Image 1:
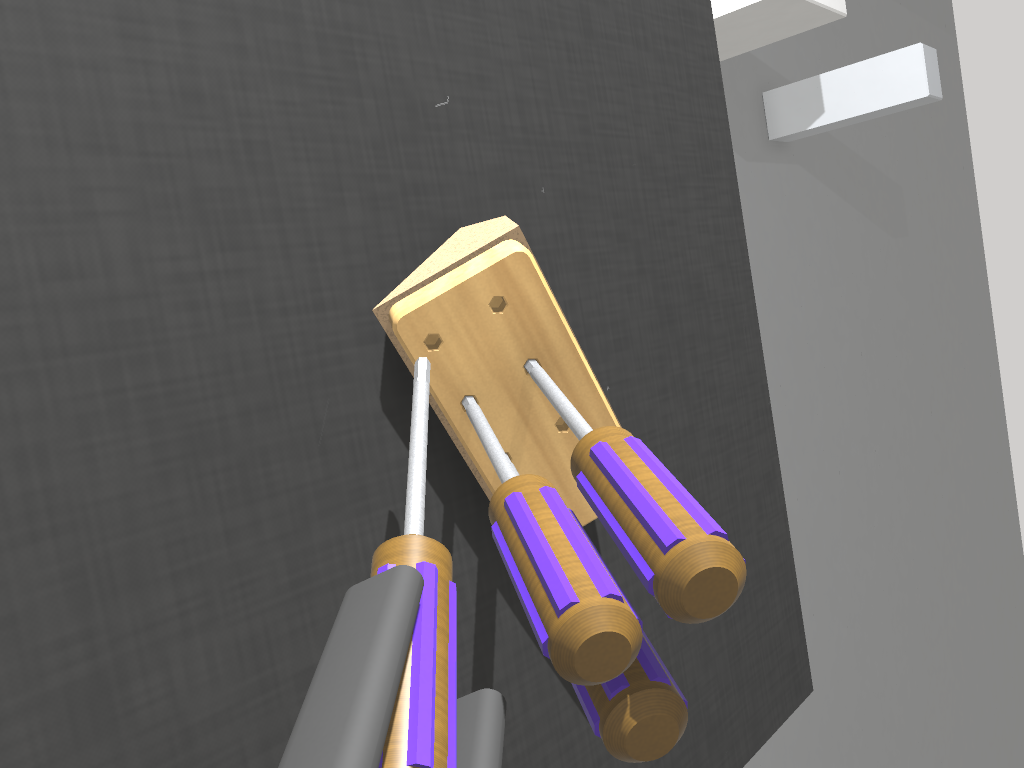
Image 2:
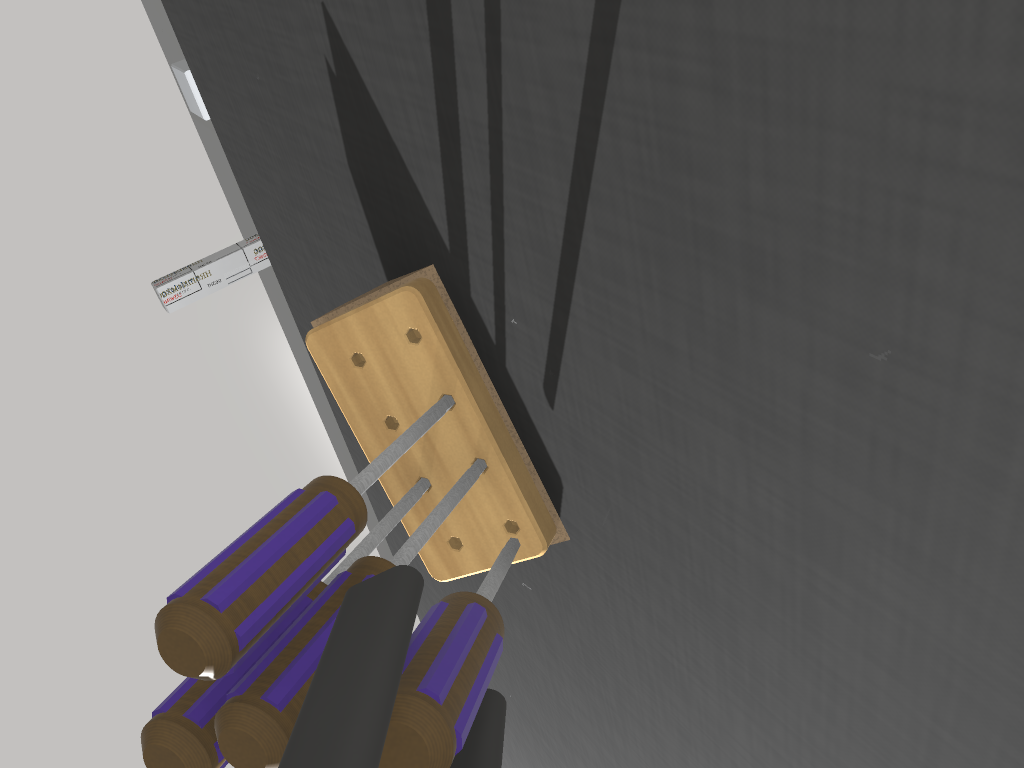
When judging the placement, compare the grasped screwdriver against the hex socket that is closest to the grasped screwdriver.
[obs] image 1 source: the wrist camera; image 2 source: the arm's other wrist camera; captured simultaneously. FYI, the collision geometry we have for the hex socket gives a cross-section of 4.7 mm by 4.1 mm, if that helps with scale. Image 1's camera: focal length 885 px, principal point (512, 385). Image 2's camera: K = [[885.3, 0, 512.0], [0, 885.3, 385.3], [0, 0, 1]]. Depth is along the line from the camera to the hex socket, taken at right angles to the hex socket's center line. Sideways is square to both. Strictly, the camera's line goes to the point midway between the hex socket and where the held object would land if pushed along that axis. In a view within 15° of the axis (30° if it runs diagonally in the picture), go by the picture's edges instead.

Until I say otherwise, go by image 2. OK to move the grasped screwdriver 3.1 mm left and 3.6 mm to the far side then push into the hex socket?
No. Swing the grasped screwdriver's rear end 20 deg to the far side, pivoting on its tip. Then make that move, and guide it straight in.
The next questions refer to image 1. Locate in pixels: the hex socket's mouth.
(433, 342)
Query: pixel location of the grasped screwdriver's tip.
(422, 362)
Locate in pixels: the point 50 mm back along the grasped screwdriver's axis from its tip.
(415, 502)
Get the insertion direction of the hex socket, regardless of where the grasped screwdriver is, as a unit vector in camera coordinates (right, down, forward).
[-0.23, -0.34, 0.91]
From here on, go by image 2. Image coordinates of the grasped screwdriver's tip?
(513, 543)
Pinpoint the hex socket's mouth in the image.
(511, 527)
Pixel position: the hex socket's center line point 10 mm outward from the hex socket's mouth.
(499, 545)
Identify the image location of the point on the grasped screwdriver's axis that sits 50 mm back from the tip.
(480, 602)
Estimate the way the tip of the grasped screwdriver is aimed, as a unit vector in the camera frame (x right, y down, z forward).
[0.15, -0.08, 0.99]
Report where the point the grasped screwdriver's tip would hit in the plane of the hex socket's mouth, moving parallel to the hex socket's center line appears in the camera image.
(525, 525)
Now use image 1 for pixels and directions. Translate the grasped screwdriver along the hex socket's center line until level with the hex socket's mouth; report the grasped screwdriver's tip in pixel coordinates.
(417, 349)
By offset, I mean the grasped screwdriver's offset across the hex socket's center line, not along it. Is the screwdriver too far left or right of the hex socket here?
left
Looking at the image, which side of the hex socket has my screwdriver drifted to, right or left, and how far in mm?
Left, 4.8 mm
